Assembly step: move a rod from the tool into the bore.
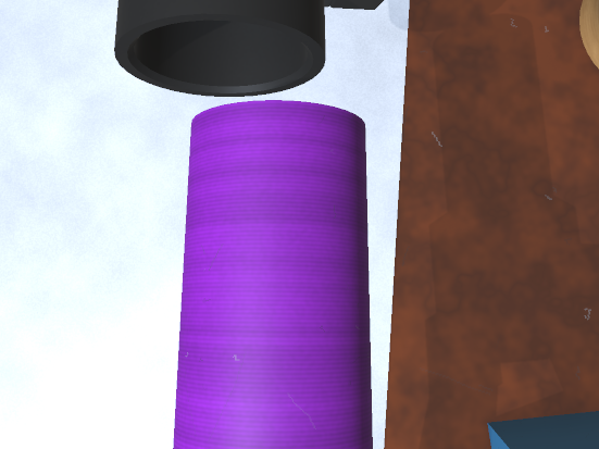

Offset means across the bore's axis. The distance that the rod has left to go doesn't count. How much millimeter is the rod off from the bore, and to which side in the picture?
10 mm to the right
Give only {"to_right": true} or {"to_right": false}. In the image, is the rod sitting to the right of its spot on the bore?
{"to_right": true}
